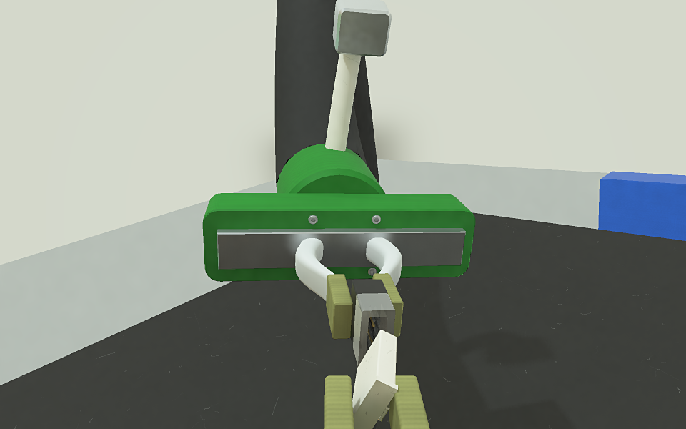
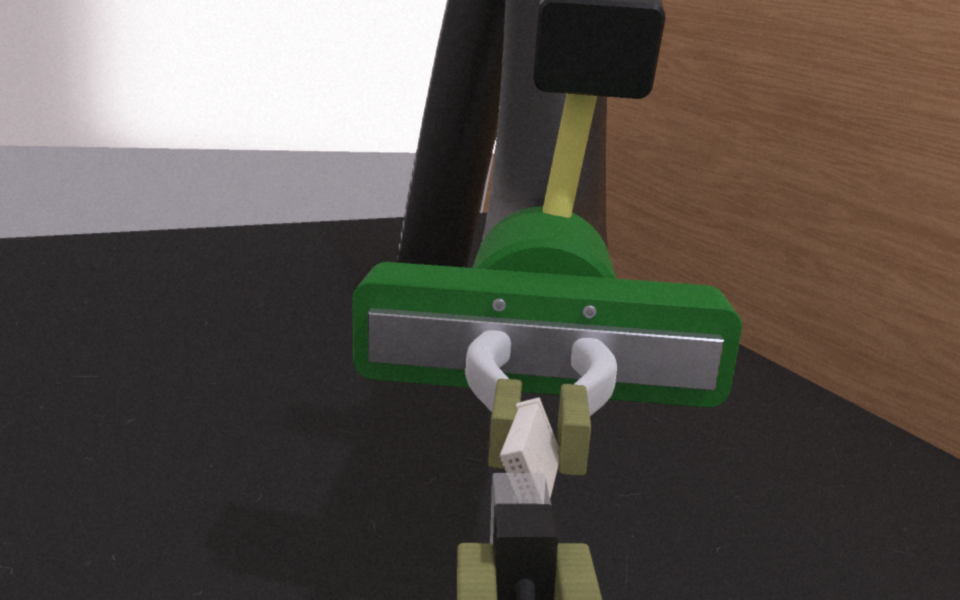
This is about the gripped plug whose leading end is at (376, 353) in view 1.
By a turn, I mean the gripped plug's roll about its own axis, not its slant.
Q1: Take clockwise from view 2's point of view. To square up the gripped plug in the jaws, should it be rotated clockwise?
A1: yes

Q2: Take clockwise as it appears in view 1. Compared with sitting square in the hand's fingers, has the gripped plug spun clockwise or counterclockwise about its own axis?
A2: clockwise

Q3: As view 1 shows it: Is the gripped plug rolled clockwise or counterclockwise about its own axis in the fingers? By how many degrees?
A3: 24° clockwise

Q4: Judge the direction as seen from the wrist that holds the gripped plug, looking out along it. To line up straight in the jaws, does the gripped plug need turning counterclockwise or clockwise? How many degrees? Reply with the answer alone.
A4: 24° counterclockwise

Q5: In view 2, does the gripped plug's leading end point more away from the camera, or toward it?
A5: toward
